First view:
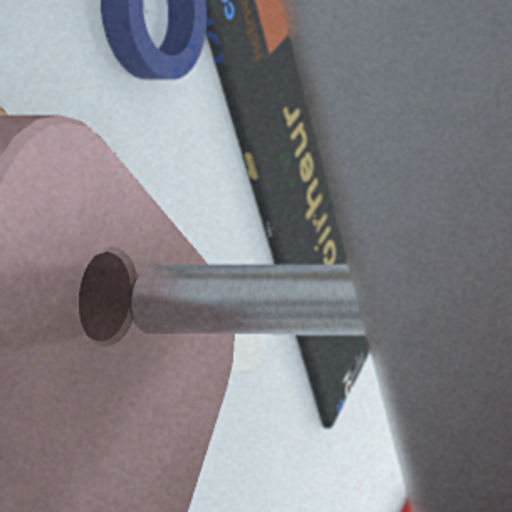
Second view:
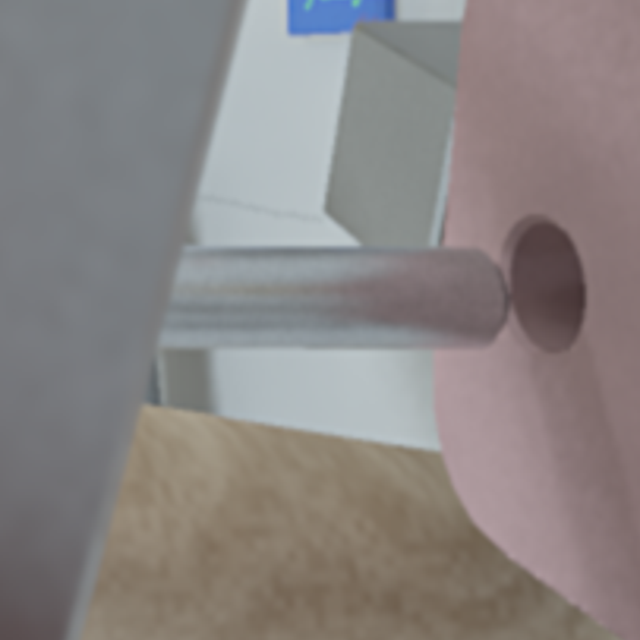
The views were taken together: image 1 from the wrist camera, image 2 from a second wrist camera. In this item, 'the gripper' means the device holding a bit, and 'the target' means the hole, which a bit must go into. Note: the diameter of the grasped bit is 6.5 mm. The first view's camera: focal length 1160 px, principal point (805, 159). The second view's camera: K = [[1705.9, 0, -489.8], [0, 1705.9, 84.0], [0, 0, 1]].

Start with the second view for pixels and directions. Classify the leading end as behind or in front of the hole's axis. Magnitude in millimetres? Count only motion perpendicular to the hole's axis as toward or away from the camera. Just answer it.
in front, 0.4 mm

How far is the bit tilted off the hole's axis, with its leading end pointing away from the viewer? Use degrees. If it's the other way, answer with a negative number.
0
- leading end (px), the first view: (145, 298)
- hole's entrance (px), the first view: (109, 296)
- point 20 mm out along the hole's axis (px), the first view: (320, 297)
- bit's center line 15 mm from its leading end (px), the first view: (304, 299)
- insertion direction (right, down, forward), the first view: [-1.00, 0.00, 0.01]
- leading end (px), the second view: (485, 298)
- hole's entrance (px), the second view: (540, 287)
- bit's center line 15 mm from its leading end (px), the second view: (250, 297)
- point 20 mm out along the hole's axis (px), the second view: (228, 287)
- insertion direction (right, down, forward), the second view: [1.00, 0.00, 0.00]
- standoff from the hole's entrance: 3.8 mm
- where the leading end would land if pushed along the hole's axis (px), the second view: (544, 297)
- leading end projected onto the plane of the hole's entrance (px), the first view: (104, 298)
